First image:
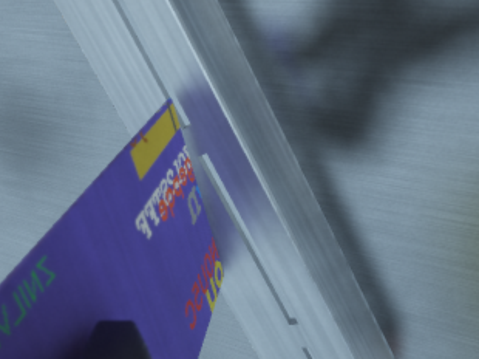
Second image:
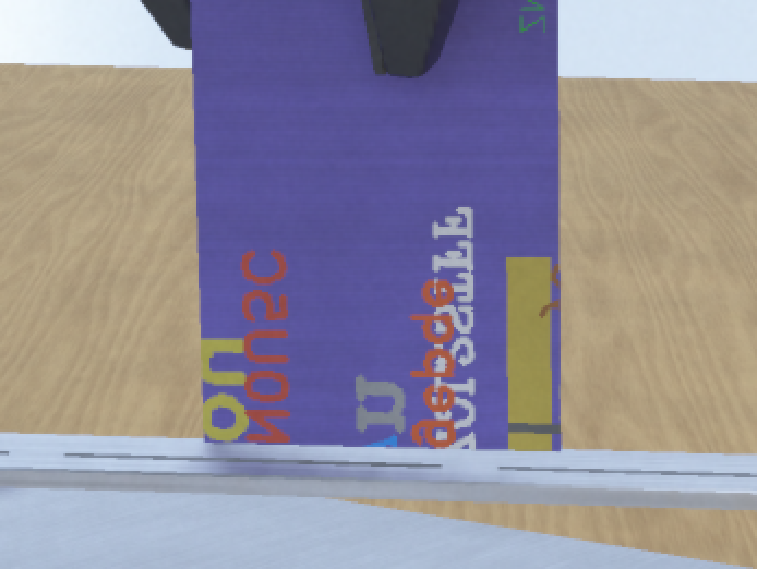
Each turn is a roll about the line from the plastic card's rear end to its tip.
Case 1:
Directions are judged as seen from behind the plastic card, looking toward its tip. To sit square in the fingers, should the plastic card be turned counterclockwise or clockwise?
Clockwise

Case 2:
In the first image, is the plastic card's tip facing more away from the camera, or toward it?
Away
